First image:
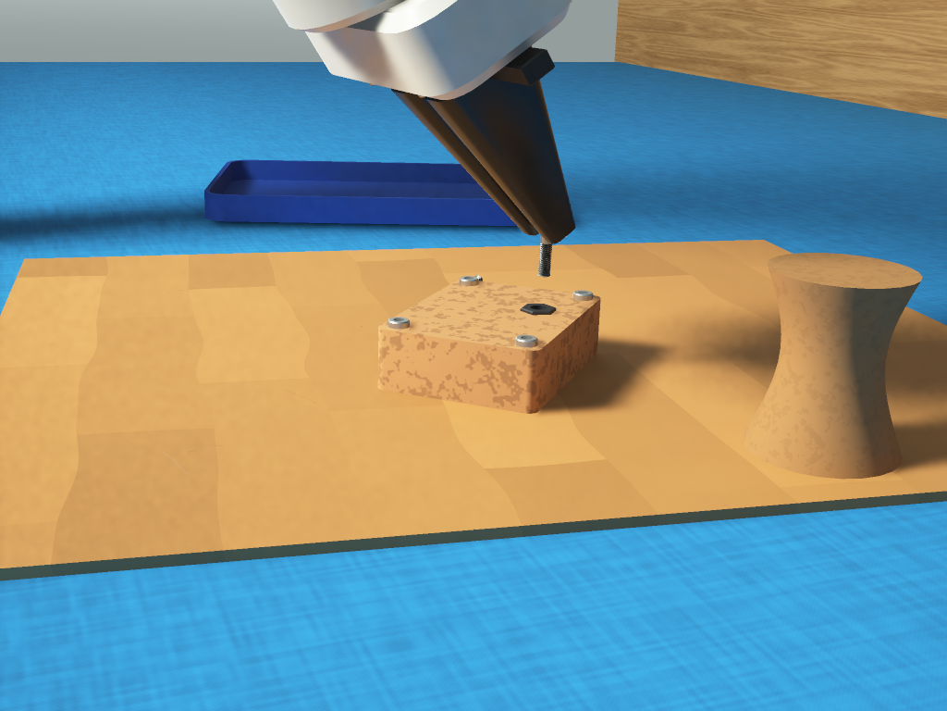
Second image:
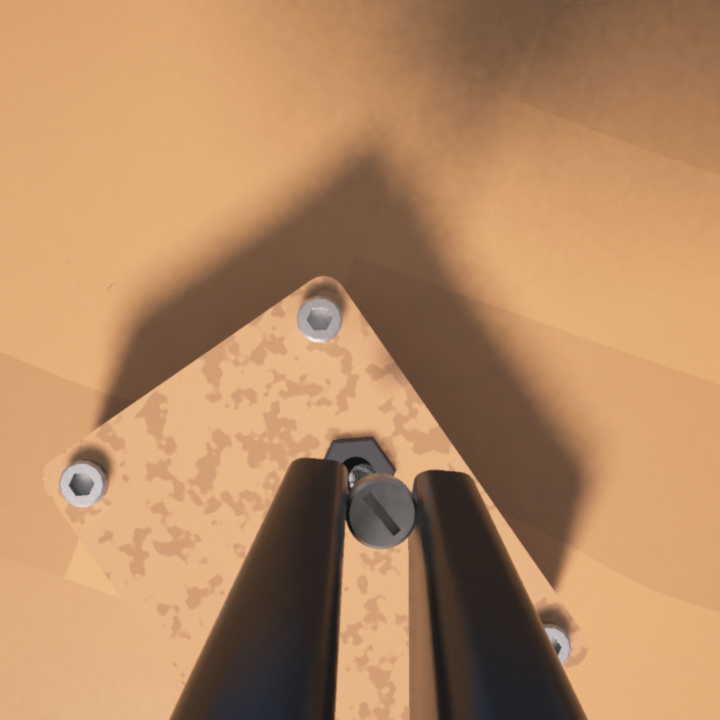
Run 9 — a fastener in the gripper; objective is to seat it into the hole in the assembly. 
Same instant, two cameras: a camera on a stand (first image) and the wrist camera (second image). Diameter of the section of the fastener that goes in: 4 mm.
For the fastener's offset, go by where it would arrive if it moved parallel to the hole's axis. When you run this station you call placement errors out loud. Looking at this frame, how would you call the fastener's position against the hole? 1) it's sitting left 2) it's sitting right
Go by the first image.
2
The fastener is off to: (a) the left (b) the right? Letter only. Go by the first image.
b
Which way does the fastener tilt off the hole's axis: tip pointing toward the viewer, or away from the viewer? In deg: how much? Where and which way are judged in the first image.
Away, 3 degrees
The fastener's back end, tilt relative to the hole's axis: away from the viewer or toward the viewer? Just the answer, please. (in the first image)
Toward
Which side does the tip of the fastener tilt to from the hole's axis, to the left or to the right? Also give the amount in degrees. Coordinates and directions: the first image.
Left, 1 degree
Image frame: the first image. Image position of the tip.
(544, 275)
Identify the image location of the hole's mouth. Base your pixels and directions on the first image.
(538, 307)
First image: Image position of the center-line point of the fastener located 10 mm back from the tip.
(546, 245)
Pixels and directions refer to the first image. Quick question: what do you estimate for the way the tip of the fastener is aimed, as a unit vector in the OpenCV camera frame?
[-0.05, 0.93, 0.36]
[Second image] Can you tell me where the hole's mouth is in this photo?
(355, 474)
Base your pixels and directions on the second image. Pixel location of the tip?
(363, 478)
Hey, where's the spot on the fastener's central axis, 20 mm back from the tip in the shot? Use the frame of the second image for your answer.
(380, 511)
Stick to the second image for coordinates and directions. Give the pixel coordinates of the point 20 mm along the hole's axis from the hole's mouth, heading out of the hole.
(360, 500)
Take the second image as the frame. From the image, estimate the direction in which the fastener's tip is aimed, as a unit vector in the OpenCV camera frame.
[-0.09, -0.02, 1.00]
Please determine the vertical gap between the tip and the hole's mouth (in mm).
10.7 mm
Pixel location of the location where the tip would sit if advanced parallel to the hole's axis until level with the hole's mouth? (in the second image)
(360, 467)
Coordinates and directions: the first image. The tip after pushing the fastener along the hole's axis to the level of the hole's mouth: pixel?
(542, 307)
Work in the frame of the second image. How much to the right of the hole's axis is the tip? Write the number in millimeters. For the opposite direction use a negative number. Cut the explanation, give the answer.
0.7
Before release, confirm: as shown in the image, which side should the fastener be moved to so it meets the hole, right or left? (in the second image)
Left
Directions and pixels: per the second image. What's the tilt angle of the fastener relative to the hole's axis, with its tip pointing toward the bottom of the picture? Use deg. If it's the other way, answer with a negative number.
-1
